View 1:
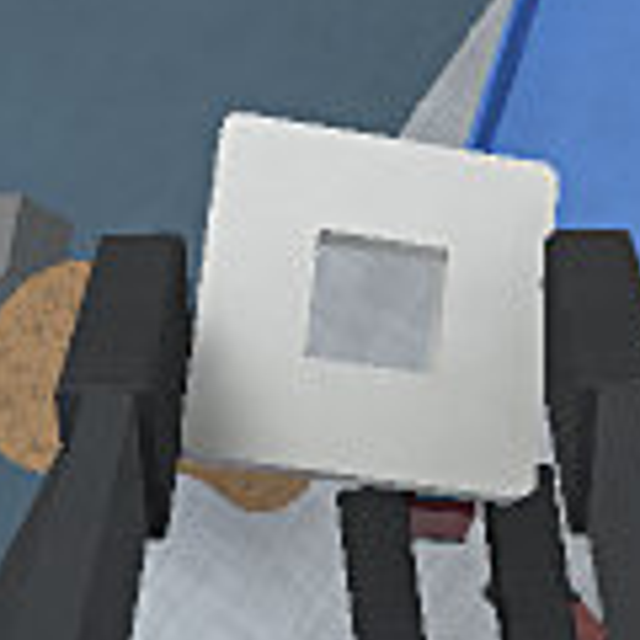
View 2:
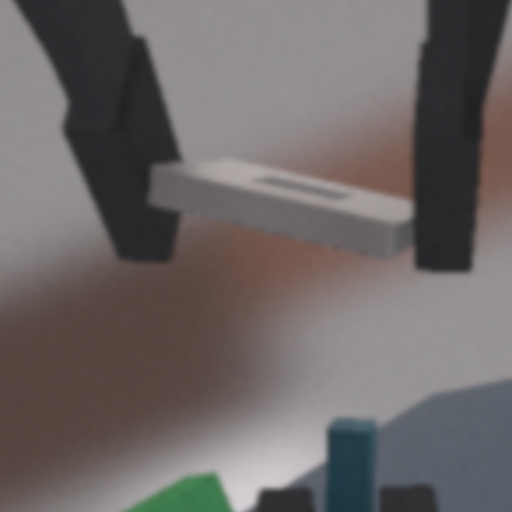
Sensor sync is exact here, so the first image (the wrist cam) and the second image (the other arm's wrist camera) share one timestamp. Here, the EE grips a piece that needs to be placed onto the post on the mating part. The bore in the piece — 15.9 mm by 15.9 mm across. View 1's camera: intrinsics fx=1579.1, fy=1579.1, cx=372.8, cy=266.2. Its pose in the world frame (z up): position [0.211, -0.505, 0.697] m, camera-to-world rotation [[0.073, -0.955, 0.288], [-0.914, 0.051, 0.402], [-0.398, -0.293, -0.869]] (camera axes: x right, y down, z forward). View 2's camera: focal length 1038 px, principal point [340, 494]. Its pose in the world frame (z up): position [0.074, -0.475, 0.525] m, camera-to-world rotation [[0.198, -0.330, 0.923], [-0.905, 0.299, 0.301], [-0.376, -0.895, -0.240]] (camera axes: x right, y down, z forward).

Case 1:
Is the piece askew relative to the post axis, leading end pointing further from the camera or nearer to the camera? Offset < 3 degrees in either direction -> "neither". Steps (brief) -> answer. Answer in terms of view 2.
If it were straight, the piece would be seen about 85° from end-on
It's seen about 83° from end-on
Its rear end leans 85 - 83 = 2° nearer to the camera, so its leading end points further from the camera
So: neither

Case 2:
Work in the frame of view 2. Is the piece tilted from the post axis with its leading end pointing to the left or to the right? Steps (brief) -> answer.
Leading end at [298, 221]
10 mm back along its center line: [308, 164]
If it were straight, that would be at [298, 163]
The difference has a component of 10.2 px to the right
At about 5.66 px/mm, that's 10.2 / 5.66 = 1.8 mm
Its rear end leans asin(1.8 / 10) = 10° that way, so its leading end points to the left
So: left

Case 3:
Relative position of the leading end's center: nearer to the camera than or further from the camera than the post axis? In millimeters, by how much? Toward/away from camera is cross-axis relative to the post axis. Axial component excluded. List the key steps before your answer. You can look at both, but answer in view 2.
Leading end at [298, 221], post at [352, 423]
Gap along the axis ≈ 34.3 mm
Pushed straight on, it lands at [297, 406]
Its miss has a component of 17.0 px further from the camera
Scale that way ≈ 1.44 px/mm
Offset = 17.0 / 1.44 = 11.8 mm
So: further, 11.8 mm

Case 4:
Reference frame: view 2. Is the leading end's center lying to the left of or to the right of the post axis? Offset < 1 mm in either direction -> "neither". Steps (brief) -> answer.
Leading end at [298, 221], post at [352, 423]
Gap along the axis ≈ 34.3 mm
Pushed straight on, it lands at [297, 406]
Its miss has a component of 55.0 px to the left
Scale that way ≈ 5.37 px/mm
Offset = 55.0 / 5.37 = 10.2 mm
So: left

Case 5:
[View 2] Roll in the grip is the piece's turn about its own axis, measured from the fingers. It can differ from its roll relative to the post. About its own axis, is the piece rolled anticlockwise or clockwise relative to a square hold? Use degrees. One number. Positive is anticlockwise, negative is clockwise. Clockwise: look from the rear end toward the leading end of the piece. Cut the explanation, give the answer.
-6
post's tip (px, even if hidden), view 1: [451, 446]
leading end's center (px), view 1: [368, 314]
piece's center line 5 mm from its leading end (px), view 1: [375, 303]
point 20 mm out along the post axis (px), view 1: [459, 419]
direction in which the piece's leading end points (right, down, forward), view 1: [-0.18, 0.27, 0.94]
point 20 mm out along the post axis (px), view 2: [354, 313]
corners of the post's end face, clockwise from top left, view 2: [335, 416], [377, 419], [369, 431], [326, 428]
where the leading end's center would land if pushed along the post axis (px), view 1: [368, 376]

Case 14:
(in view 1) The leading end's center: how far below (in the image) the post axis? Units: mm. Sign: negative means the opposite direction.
-10.2
